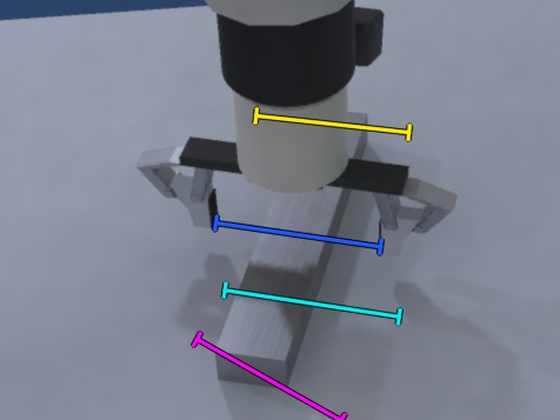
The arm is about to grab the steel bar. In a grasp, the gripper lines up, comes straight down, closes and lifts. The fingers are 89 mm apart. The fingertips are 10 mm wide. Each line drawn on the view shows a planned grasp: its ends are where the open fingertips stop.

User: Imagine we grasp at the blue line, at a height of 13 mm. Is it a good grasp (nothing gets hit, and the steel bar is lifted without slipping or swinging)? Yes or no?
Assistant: Yes
